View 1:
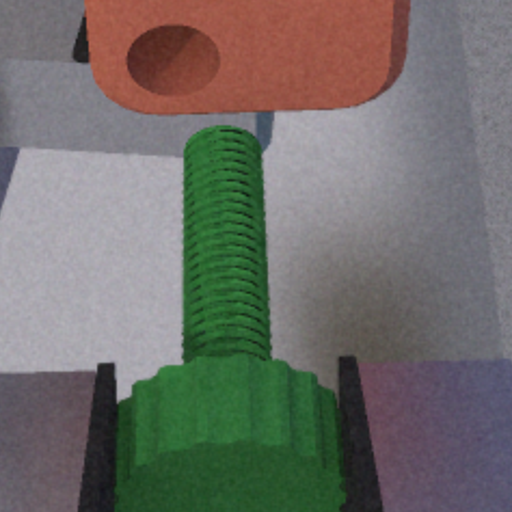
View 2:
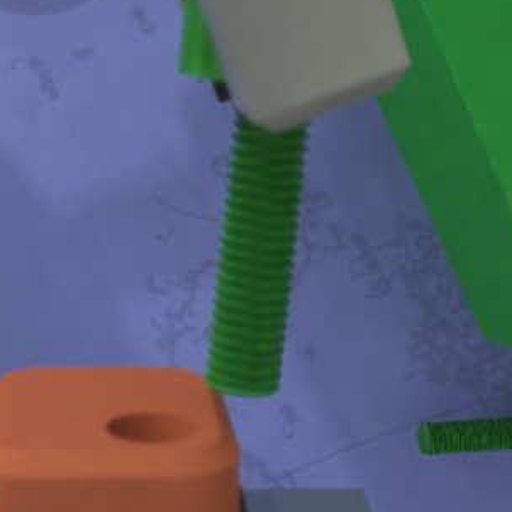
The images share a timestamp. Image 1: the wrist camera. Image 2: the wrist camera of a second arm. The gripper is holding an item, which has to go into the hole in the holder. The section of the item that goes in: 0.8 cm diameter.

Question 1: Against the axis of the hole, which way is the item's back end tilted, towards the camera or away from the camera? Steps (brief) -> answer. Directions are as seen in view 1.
Tip at [222, 150]
30 mm back along its center line: [228, 411]
If it were straight, that would be at [233, 393]
The difference has a component of 18.8 px away from the camera
At about 7.45 px/mm, that's 18.8 / 7.45 = 2.5 mm
Its back end leans asin(2.5 / 30) = 5° that way, so its tip points towards the camera
Final answer: Away

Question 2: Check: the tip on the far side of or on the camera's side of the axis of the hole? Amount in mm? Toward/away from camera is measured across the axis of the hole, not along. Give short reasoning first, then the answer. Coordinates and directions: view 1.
View 1: tip at [222, 150], hole at [173, 61]
View 2: tip at [241, 385], hole at [151, 427]
Let g be the gap along the axis, d the offset away from view 1's camera, and s the offset to the right in view 1
s ≈ 4.5 mm
In view 1 it looks 8.9 mm out along the axis: 0.64 g + 0.77 d - 0.02 s = 8.9
In view 2 it looks 4.3 mm out along the axis: 0.94 g + 0.01 d + 0.33 s = 4.3
Solving: g = 2.9 mm, d = 9.3 mm
Final answer: Far side, 9.3 mm

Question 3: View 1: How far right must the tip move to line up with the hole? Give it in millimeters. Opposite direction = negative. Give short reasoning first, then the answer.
Tip at [222, 150], hole at [173, 61]
Gap along the axis ≈ 2.8 mm
Pushed straight in, it lands at [221, 131]
Its miss has a component of 46.2 px right
Scale that way ≈ 10.17 px/mm
Offset = 46.2 / 10.17 = 4.5 mm
Final answer: -4.5
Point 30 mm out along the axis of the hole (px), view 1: [176, 295]
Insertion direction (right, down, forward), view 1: [-0.06, -0.63, 0.77]
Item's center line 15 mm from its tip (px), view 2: [258, 241]
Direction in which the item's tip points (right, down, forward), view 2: [-0.10, 0.98, 0.20]
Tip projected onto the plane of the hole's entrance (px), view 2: [240, 412]
